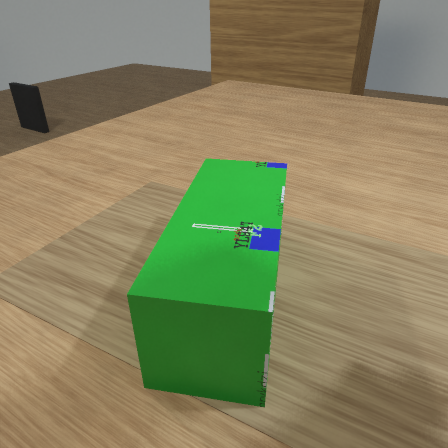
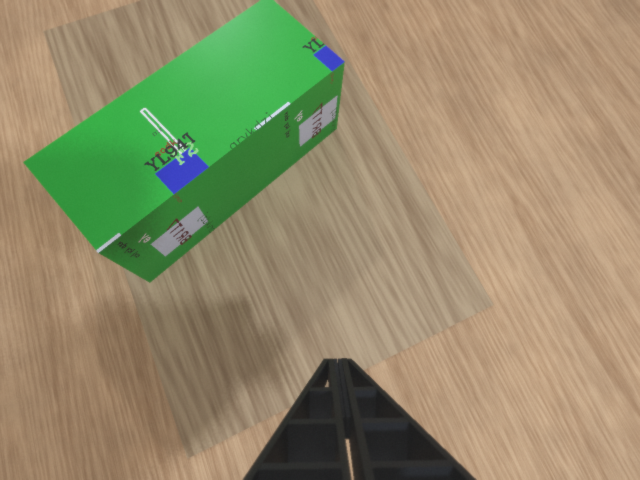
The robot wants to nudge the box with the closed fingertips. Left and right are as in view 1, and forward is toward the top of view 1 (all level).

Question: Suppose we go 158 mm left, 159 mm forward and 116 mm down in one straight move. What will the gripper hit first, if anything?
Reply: The box
